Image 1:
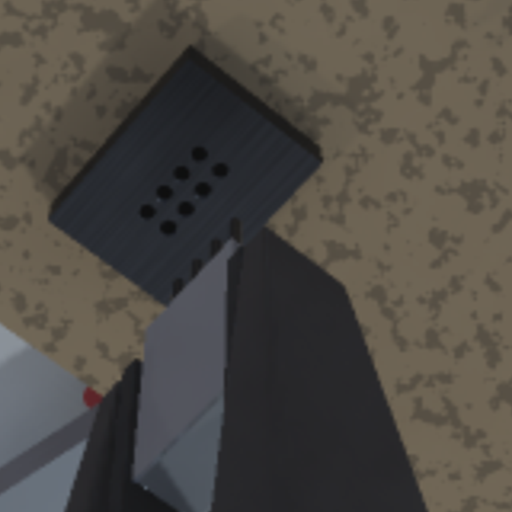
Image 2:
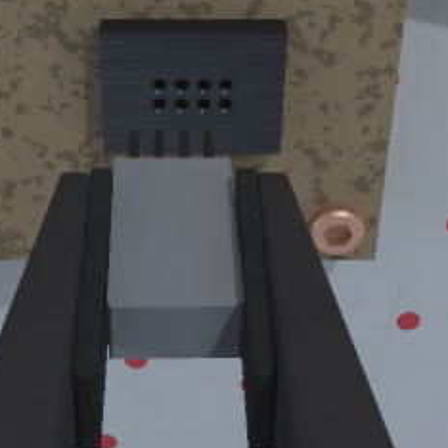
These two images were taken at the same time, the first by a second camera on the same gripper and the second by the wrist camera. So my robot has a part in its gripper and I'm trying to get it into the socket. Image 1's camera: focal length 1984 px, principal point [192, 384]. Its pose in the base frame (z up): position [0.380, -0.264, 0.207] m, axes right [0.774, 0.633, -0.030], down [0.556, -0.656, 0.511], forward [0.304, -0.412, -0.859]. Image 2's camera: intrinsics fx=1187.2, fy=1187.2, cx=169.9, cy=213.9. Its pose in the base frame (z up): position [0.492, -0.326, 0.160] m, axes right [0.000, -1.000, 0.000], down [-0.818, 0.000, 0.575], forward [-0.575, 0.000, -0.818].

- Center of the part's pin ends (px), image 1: [218, 261]
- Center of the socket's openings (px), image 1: [183, 192]
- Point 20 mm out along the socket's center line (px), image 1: [175, 294]
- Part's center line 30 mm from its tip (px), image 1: [211, 457]
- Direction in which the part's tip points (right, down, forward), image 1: [0.03, -0.53, 0.85]
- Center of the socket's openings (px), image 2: [192, 95]
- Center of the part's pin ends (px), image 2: [171, 144]
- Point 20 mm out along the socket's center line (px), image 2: [195, 193]
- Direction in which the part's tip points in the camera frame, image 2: [-0.01, -0.56, 0.83]
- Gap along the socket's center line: 14.7 mm
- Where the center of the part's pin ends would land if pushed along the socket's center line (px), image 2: [171, 76]
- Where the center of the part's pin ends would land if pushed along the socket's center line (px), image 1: [221, 189]
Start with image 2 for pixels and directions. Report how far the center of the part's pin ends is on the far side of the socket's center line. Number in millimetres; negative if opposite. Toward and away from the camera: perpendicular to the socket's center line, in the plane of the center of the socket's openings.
-2.5
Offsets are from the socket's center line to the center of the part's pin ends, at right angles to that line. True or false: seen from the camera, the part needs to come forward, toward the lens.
False
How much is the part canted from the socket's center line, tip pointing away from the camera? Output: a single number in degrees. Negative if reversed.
1
